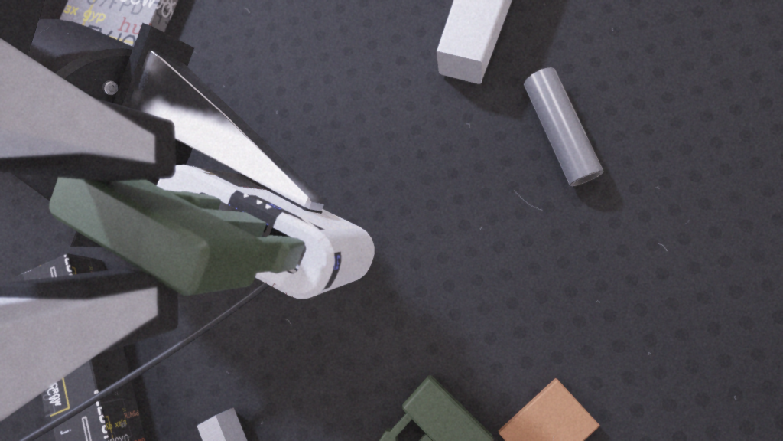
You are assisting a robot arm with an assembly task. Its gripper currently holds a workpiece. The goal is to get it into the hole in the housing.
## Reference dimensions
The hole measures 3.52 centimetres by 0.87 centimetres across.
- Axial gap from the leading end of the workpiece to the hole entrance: 4.1 mm
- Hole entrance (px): (246, 231)

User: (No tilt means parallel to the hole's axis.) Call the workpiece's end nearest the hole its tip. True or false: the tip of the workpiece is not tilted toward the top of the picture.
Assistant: True
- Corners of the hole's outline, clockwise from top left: (199, 190), (308, 245), (295, 276), (187, 219)

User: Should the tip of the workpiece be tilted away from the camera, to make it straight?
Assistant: Yes

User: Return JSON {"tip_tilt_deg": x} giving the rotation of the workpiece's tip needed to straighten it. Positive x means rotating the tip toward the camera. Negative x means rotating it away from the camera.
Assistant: {"tip_tilt_deg": -4}
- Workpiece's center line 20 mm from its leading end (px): (197, 229)
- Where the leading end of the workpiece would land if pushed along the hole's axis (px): (260, 230)
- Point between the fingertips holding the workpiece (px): (138, 225)

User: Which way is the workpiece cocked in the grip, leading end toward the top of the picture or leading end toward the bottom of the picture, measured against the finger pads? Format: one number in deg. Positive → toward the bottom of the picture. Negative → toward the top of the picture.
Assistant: 2

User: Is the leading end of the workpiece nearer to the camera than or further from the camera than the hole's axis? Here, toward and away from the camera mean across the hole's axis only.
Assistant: Nearer

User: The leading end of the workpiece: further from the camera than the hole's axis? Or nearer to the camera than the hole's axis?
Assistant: Nearer

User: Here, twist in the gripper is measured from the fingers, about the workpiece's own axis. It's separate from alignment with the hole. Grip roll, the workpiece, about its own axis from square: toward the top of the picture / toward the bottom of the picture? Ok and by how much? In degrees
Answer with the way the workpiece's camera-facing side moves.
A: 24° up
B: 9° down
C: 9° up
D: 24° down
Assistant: D

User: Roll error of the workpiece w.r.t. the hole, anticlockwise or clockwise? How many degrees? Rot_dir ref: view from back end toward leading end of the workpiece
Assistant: 1° anticlockwise
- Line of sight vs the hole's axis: 31°
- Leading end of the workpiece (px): (252, 231)
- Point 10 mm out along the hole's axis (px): (224, 232)
